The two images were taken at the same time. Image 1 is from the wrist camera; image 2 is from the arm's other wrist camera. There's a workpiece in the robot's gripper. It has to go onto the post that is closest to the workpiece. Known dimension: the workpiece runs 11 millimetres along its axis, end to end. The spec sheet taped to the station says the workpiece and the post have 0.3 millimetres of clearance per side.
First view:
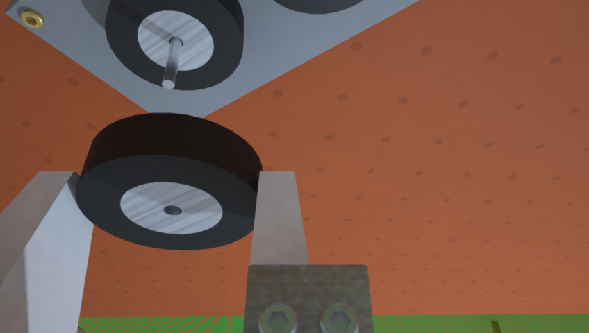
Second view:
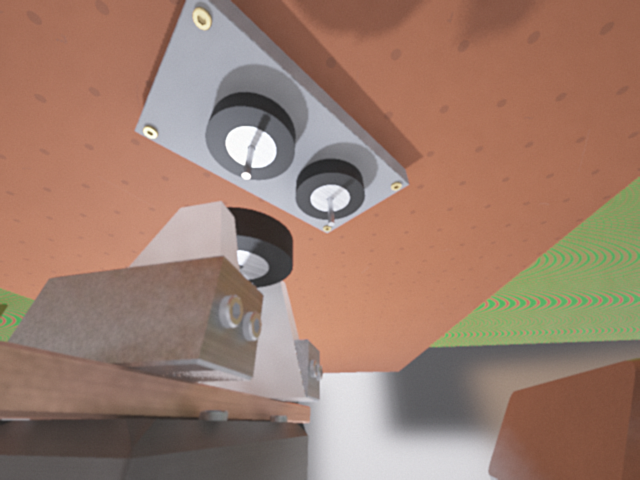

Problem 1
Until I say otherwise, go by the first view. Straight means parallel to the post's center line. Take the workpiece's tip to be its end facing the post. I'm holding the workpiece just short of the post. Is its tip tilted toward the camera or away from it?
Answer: Away from the camera.
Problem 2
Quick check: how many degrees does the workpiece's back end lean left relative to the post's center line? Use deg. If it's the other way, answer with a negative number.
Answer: 1
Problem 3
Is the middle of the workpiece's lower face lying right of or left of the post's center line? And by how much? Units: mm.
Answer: right, 5.7 mm
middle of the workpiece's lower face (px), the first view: [179, 168]
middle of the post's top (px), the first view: [168, 84]
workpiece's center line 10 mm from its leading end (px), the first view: [173, 206]
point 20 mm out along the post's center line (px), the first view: [156, 146]
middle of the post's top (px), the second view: [246, 176]
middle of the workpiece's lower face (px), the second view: [241, 239]
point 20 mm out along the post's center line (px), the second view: [238, 216]
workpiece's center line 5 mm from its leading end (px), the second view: [239, 251]
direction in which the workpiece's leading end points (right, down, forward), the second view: [-0.05, -0.83, 0.55]
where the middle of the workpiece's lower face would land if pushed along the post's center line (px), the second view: [250, 186]
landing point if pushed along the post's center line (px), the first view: [191, 86]
